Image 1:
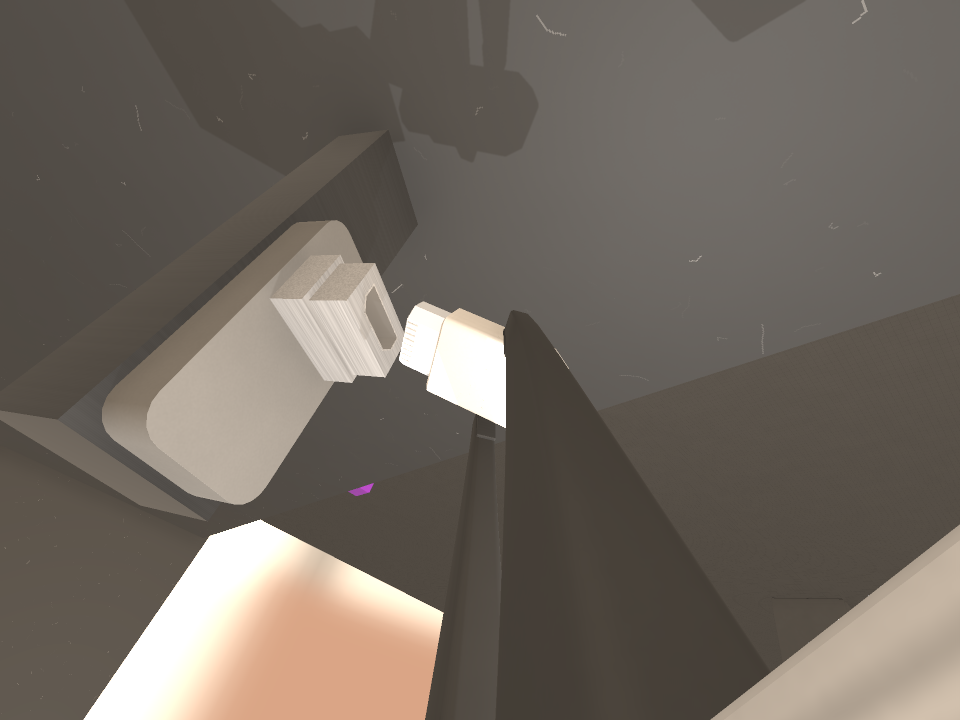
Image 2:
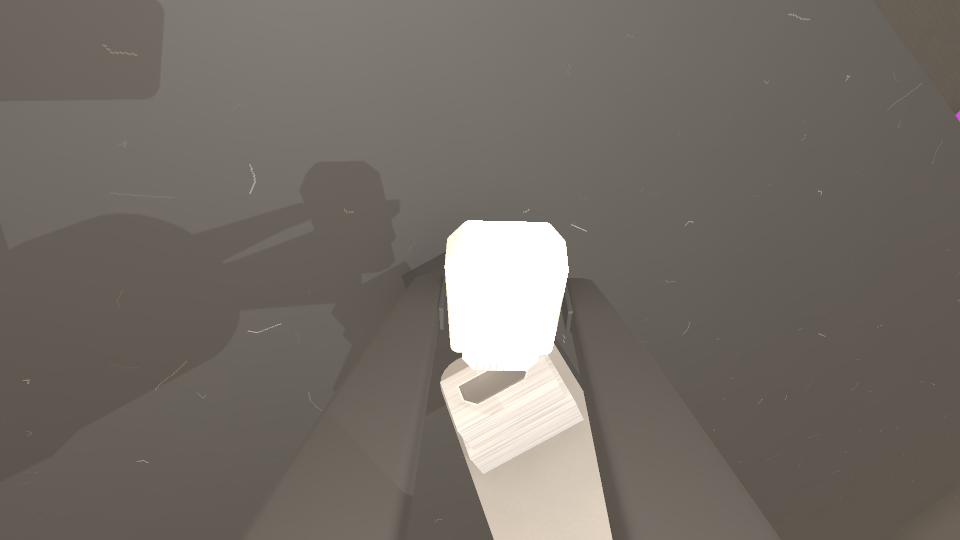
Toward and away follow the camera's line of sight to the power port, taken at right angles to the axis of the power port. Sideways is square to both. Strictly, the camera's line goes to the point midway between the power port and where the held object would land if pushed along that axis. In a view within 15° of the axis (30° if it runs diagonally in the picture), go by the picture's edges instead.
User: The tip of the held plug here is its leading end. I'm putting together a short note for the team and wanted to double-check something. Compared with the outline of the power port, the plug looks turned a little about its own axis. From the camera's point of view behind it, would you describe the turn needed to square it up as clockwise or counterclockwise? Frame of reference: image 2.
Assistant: Counterclockwise
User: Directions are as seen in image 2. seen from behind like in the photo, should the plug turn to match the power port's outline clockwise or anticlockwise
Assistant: anticlockwise
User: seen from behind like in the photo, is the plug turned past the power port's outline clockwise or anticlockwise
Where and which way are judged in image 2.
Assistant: clockwise
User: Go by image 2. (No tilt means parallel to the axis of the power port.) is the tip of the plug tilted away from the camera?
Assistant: yes
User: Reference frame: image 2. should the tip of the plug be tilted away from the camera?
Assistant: no
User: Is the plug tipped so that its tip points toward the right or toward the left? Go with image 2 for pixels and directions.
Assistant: Its tip points toward the left.
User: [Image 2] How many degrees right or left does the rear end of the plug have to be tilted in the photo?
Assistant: 17° left.
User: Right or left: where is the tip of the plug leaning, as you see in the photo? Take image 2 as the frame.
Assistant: left
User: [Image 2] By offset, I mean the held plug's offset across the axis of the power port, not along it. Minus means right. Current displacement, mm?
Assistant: -4.7 mm
